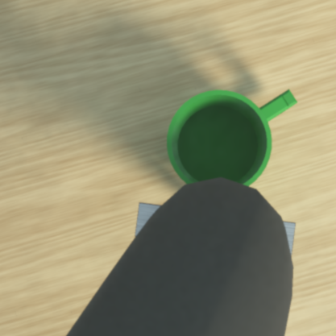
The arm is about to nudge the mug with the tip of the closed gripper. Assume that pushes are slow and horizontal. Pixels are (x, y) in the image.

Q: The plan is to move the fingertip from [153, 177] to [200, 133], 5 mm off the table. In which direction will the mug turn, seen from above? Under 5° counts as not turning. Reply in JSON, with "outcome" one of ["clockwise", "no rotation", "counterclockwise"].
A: {"outcome": "clockwise"}
